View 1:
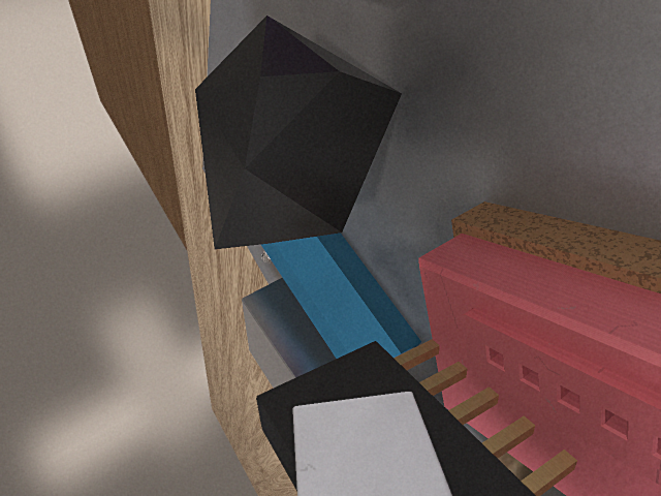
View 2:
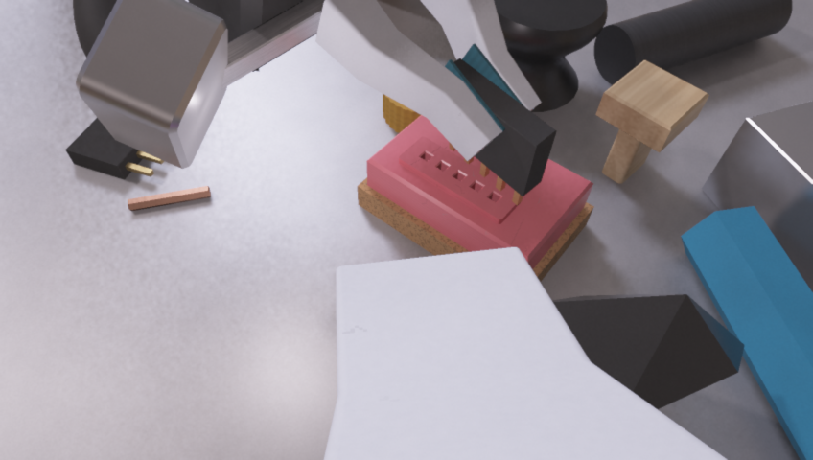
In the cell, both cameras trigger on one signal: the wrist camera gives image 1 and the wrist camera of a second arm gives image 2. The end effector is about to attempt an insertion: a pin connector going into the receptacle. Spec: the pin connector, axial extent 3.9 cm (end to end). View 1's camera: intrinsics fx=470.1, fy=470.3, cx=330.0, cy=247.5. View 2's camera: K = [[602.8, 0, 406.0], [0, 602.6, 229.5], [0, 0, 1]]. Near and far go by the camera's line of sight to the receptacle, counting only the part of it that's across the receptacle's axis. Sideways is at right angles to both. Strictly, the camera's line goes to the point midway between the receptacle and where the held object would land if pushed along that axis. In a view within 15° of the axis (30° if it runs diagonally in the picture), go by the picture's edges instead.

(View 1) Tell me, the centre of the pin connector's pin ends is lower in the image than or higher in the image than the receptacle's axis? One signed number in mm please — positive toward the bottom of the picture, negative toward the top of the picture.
-8.2

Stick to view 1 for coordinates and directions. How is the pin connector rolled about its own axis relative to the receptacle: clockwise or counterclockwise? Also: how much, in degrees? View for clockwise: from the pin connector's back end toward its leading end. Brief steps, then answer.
Across its leading end, its midline runs from (431, 343) to (575, 465)
Matched to the receptacle, that would run from (431, 353) to (578, 453)
So it's rolled about 9° clockwise
Final answer: Clockwise, 9°

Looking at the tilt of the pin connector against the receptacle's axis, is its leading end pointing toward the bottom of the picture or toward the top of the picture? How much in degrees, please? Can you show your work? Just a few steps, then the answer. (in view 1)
Leading end at (493, 395)
10 mm back along its center line: (453, 419)
If it were straight, that would be at (455, 425)
The difference has a component of 6.1 px toward the top of the picture
At about 6.13 px/mm, that's 6.1 / 6.13 = 1.0 mm
Its back end leans asin(1.0 / 10) = 6° that way, so its leading end points toward the bottom of the picture
Final answer: Down, 6°

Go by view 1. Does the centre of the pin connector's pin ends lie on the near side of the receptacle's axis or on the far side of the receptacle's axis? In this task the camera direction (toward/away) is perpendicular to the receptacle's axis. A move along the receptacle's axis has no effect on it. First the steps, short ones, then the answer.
View 1: leading end at (493, 395), receptacle at (568, 398)
View 2: leading end at (484, 173), receptacle at (459, 175)
Let g be the gap along the axis, d the offset away from view 1's camera, and s the offset downward in view 1
s ≈ -8.2 mm
In view 1 it looks 9.3 mm out along the axis: 0.81 g + 0.58 d + 0.03 s = 9.3
In view 2 it looks 8.7 mm across the axis (right is positive): 0.88 d - 0.47 s = 8.7
Solving: g = 7.8 mm, d = 5.5 mm
Final answer: Far side

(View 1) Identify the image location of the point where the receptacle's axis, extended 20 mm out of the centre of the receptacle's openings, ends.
(491, 466)

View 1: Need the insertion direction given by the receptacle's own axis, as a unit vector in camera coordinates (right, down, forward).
[0.82, -0.42, 0.40]

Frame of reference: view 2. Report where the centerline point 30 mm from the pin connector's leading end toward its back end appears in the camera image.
(493, 119)

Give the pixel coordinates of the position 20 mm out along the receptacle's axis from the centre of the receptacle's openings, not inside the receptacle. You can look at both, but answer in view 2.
(465, 137)

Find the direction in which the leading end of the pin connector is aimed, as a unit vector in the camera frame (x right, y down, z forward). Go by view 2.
[0.02, 0.50, 0.86]

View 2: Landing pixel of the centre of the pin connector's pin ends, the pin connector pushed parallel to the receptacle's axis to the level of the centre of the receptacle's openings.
(481, 188)

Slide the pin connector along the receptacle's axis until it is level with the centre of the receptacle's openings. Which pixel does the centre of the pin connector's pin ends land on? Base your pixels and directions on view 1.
(520, 373)
